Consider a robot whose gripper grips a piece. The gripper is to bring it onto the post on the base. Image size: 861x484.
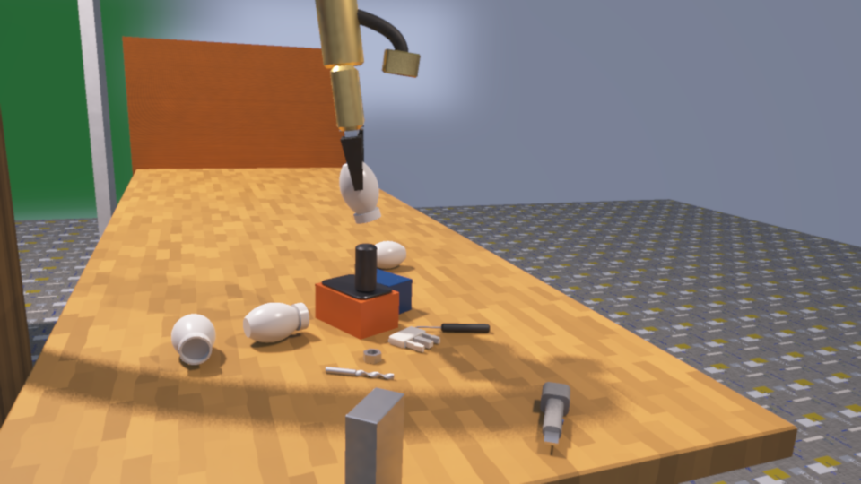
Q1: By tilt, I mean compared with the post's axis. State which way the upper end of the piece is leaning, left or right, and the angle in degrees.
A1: Left, 17 degrees
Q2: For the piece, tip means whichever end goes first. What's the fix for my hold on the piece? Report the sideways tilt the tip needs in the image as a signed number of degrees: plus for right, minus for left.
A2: -17°
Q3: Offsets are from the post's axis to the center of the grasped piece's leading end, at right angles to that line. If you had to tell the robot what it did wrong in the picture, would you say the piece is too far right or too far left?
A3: I'd say it's too far right.
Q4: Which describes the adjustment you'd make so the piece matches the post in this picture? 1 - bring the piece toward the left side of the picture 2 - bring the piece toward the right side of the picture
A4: 1
